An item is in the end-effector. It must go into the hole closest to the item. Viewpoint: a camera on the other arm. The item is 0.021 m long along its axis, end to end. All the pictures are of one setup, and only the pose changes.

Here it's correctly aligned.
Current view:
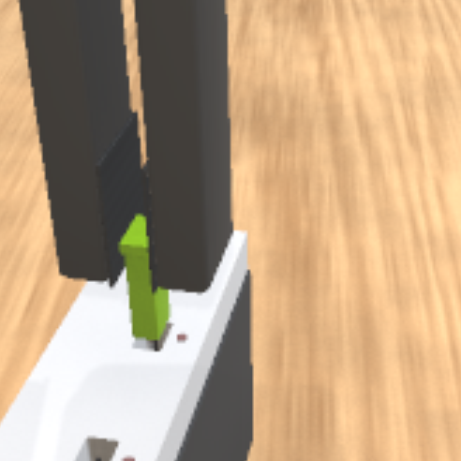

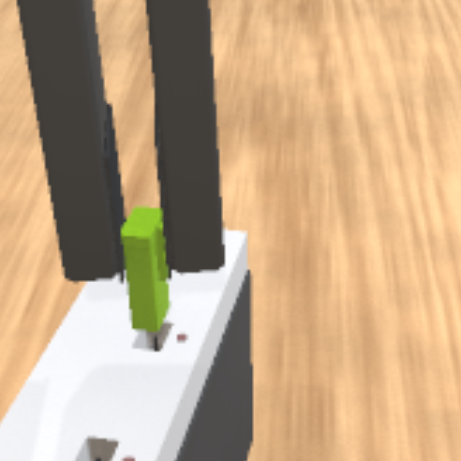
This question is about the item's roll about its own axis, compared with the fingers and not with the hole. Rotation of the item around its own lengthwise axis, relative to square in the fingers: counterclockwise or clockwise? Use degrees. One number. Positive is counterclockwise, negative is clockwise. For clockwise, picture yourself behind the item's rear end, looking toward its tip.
-17
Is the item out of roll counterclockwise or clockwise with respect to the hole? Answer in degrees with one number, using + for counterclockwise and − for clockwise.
0
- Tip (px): (151, 318)
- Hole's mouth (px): (152, 335)
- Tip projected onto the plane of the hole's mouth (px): (152, 335)
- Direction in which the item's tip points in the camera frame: [-0.01, 0.83, 0.56]

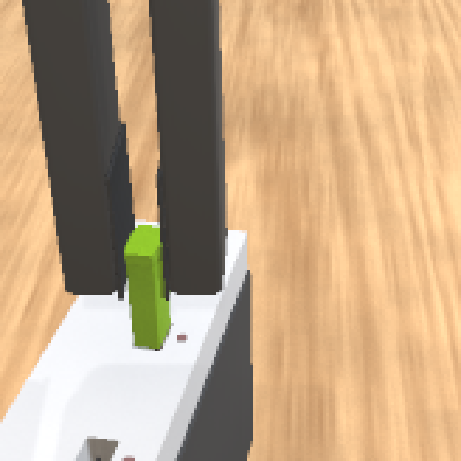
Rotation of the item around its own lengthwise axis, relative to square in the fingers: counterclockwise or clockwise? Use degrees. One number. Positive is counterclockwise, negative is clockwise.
-11
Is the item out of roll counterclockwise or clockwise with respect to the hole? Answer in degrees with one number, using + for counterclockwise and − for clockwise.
0
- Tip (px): (152, 335)
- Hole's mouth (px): (152, 335)
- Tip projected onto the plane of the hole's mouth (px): (153, 335)
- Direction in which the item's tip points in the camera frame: [-0.02, 0.83, 0.55]

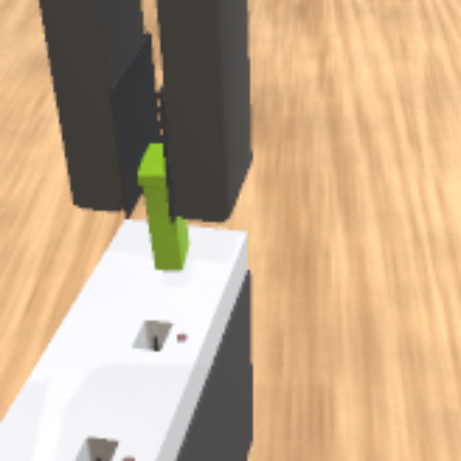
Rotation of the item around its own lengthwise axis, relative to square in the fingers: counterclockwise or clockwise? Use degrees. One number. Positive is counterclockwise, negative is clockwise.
6
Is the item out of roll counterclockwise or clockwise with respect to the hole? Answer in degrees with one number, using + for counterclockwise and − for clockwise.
6
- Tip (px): (172, 257)
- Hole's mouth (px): (152, 335)
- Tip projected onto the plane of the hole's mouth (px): (177, 326)
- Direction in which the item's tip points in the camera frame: [0.03, 0.77, 0.64]

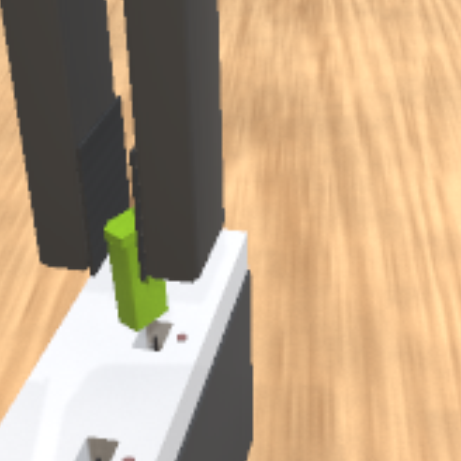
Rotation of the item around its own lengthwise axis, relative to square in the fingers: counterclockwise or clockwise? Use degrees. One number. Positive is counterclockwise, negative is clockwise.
-29
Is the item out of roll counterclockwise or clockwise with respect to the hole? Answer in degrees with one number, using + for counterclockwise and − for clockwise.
-29
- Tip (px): (144, 316)
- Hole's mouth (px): (152, 335)
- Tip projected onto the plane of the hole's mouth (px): (146, 342)
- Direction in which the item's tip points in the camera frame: [0.01, 0.81, 0.59]

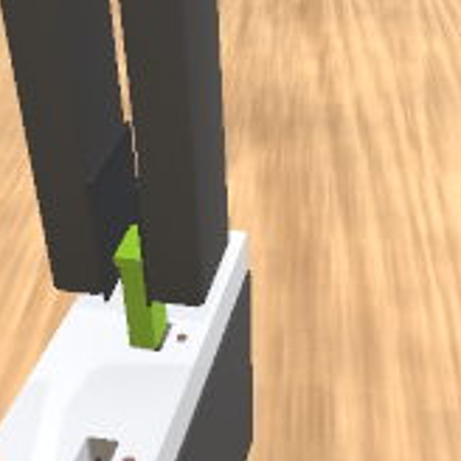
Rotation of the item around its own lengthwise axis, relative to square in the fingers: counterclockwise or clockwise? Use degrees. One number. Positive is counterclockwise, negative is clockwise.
0
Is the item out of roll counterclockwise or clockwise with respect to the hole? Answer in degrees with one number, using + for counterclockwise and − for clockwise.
0
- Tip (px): (149, 334)
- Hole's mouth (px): (152, 335)
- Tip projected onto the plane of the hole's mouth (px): (149, 341)
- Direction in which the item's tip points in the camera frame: [0.00, 0.80, 0.60]

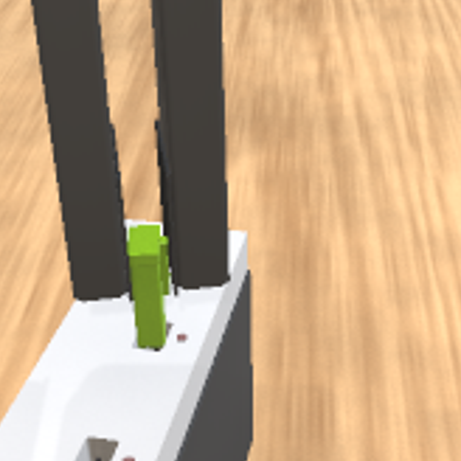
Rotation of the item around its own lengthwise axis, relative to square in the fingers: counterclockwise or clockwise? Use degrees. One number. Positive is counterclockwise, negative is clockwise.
-7
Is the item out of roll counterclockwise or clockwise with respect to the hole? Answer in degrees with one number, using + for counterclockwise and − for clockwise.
15
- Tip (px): (151, 334)
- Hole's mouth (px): (152, 335)
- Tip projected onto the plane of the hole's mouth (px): (152, 335)
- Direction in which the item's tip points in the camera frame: [-0.01, 0.83, 0.55]

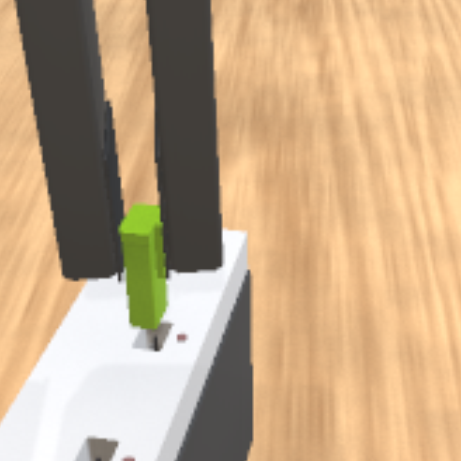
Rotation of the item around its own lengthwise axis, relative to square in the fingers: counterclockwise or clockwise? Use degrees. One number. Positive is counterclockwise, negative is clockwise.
-17
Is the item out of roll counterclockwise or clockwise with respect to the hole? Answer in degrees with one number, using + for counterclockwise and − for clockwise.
0
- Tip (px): (149, 316)
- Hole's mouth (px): (152, 335)
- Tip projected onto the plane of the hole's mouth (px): (151, 335)
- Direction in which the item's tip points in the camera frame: [-0.02, 0.83, 0.56]
